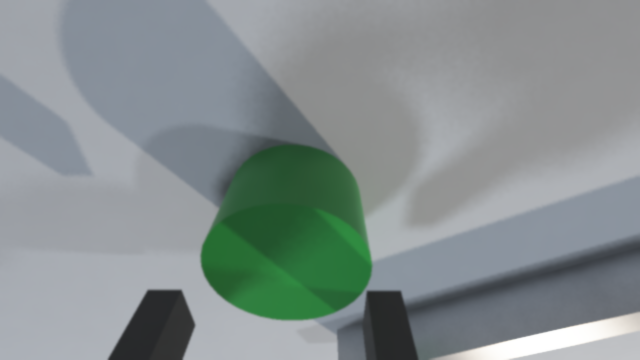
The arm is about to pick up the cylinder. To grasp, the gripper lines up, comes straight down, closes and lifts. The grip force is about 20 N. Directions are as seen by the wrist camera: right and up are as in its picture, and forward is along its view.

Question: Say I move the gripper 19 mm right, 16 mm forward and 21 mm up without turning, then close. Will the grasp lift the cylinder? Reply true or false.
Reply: false

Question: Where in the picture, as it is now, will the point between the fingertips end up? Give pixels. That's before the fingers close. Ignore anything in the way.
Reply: [323, 247]

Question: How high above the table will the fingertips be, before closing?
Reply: 11 mm

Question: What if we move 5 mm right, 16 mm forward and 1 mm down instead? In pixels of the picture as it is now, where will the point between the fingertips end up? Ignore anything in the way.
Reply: [291, 294]

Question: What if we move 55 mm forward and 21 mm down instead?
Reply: [290, 302]

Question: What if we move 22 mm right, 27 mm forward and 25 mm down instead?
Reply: [329, 335]
